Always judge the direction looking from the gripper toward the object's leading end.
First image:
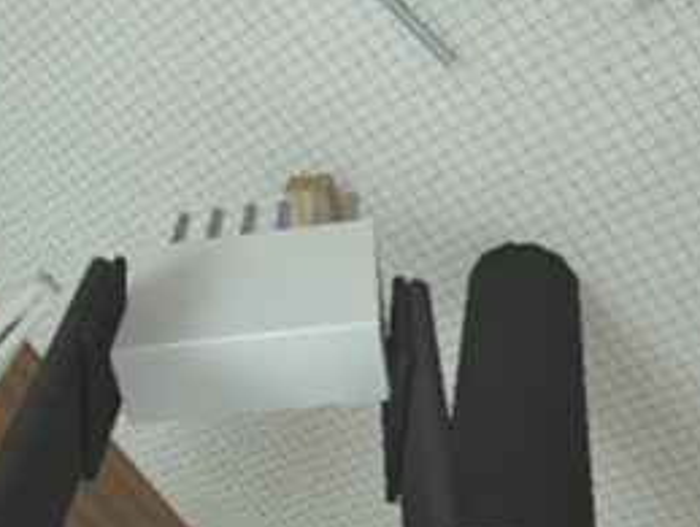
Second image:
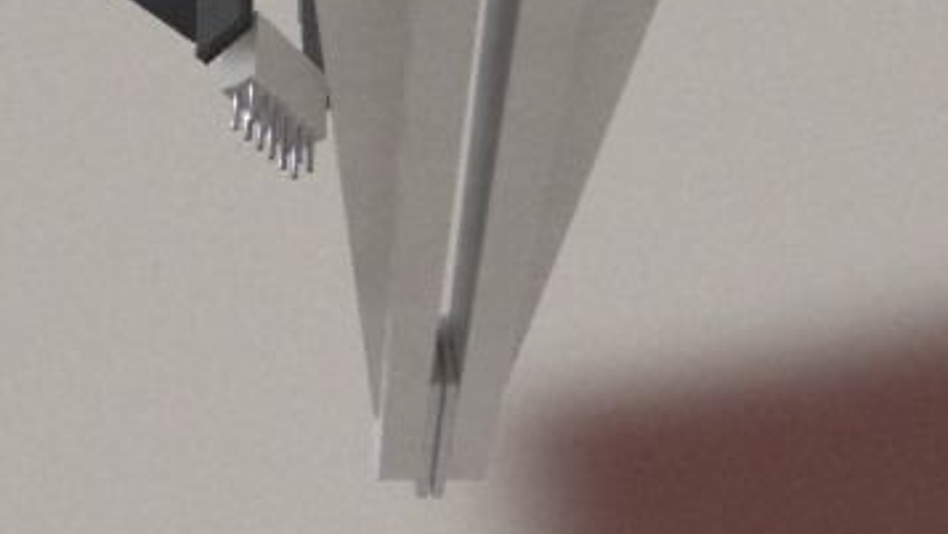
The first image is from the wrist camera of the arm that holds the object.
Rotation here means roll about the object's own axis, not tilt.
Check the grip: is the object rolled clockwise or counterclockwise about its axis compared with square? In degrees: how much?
12° counterclockwise
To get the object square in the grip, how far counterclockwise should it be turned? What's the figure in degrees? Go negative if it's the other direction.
-12
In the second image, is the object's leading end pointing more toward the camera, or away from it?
Toward
